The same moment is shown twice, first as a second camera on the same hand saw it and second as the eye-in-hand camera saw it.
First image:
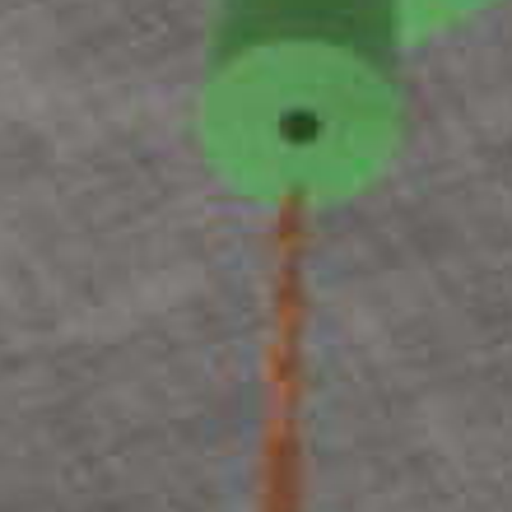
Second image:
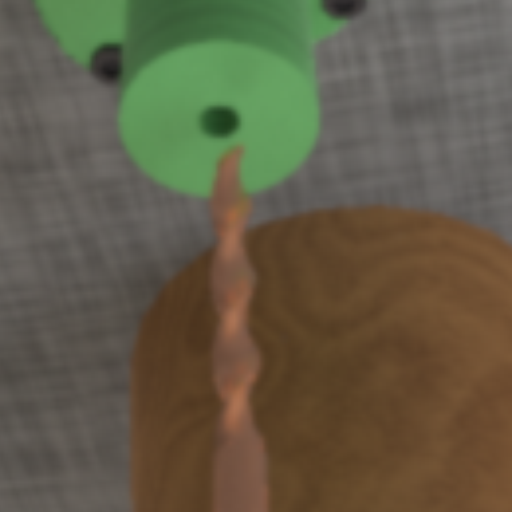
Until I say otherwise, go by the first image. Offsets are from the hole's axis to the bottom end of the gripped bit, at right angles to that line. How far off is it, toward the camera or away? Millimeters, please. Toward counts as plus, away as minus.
-2 mm

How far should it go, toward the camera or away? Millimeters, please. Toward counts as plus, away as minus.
+2 mm

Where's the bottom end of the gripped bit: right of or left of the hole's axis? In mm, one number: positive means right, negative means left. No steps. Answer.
0

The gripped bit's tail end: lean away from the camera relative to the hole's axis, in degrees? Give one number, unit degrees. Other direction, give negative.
0

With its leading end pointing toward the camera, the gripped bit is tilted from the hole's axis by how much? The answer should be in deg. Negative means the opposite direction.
0
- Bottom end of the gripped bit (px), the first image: [295, 200]
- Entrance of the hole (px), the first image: [299, 126]
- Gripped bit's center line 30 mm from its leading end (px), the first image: [284, 447]
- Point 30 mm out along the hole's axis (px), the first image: [288, 355]
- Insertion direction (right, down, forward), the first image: [0.03, -0.71, 0.70]
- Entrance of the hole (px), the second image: [219, 121]
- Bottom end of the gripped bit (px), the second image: [229, 158]
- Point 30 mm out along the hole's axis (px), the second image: [225, 376]
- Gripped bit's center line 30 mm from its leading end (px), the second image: [238, 432]
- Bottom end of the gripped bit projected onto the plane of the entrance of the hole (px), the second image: [228, 102]
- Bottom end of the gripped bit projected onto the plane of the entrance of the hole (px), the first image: [298, 149]

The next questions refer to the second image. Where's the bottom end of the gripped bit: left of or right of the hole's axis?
Right

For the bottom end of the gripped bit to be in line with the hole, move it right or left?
Left
